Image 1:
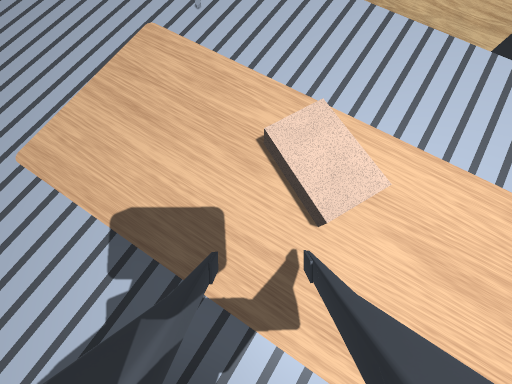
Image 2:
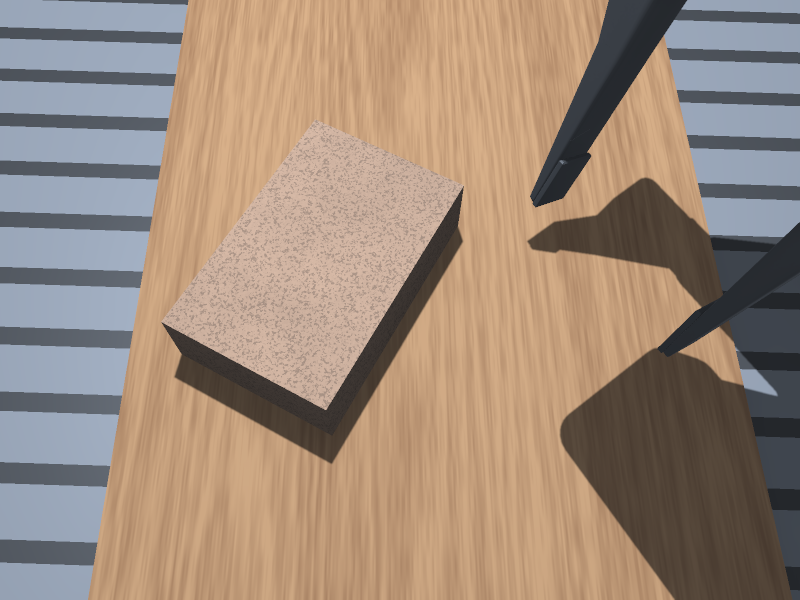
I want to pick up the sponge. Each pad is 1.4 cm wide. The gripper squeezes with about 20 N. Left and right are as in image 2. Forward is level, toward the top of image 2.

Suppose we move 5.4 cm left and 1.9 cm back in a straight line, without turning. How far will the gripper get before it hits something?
About 3.2 cm
